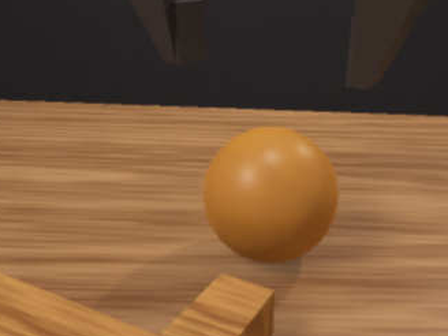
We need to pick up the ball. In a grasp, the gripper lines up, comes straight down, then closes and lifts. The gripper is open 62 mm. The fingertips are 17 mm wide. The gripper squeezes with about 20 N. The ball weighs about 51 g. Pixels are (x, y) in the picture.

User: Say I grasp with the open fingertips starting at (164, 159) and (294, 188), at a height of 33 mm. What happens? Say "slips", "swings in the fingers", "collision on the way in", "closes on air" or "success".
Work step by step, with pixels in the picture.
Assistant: Way in: a finger hits the ball at (299, 139).
Answer: collision on the way in
